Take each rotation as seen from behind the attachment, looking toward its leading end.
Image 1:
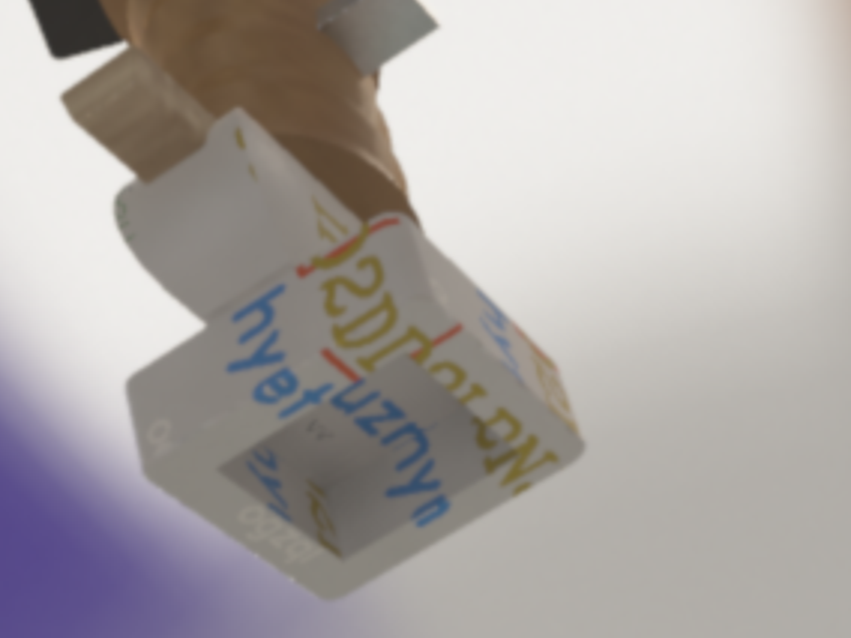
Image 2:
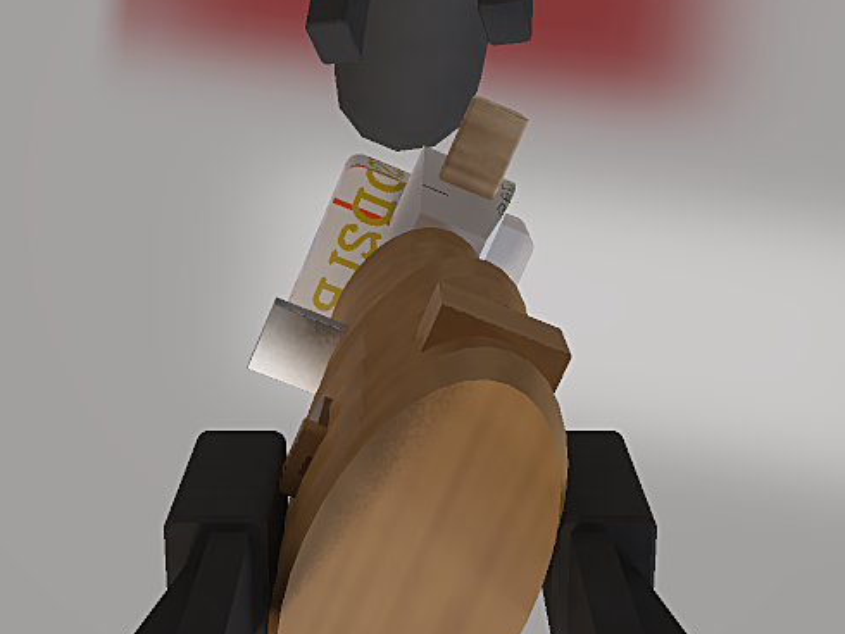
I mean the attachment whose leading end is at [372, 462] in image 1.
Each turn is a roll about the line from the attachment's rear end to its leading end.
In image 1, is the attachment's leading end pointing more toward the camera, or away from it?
toward

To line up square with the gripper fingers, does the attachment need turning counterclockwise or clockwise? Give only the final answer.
counterclockwise

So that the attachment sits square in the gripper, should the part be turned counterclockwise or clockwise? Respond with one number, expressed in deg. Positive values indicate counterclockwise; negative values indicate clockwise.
22.9
